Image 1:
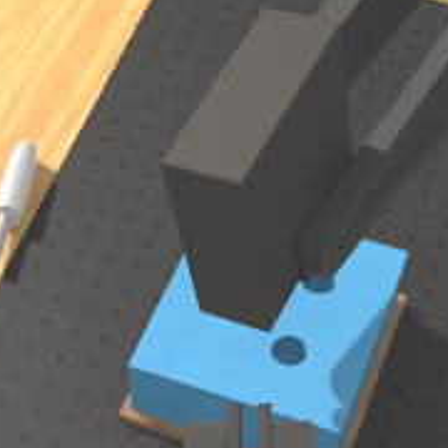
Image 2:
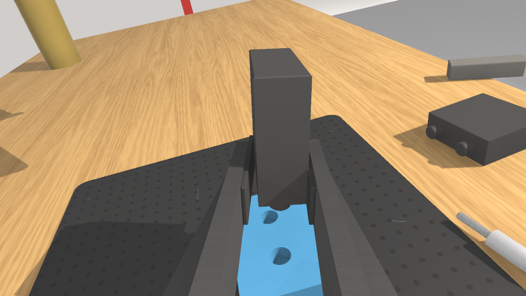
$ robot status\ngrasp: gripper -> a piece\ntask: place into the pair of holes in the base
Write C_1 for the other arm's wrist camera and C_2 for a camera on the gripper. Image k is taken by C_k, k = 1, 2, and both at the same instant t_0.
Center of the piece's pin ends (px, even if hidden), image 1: [282, 269]
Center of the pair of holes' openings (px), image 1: [304, 314]
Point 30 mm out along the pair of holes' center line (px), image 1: [315, 237]
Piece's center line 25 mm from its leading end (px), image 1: [270, 197]
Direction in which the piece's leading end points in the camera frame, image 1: [0.16, 0.51, 0.85]
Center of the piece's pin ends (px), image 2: [276, 188]
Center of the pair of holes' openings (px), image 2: [274, 235]
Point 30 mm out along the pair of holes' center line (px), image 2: [262, 184]
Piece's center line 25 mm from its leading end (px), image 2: [276, 137]
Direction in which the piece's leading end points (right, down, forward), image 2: [0.03, 0.89, 0.45]
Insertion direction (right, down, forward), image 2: [0.18, 0.83, 0.52]
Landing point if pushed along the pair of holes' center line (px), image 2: [283, 223]
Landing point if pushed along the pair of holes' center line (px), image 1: [275, 323]

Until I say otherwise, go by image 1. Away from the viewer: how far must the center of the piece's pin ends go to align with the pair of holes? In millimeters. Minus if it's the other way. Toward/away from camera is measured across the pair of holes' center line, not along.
4.1

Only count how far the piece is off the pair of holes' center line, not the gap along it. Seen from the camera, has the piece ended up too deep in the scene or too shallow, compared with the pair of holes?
Too shallow

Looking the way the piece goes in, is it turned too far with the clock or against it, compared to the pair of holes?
With it

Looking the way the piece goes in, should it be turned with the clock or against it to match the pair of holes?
Against it

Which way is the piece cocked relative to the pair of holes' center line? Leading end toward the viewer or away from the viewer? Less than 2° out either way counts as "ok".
ok

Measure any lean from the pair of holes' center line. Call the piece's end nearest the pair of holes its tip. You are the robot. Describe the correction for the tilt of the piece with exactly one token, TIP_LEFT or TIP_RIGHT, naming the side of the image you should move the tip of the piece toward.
TIP_LEFT

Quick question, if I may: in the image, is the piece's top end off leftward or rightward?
It is off 10° leftward.

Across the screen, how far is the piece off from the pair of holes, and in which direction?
7.1 mm to the left

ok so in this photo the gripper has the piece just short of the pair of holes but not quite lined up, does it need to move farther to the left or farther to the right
farther to the right

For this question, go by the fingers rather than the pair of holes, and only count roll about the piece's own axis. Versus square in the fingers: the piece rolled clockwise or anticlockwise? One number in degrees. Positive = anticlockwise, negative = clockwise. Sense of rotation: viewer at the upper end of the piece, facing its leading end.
6
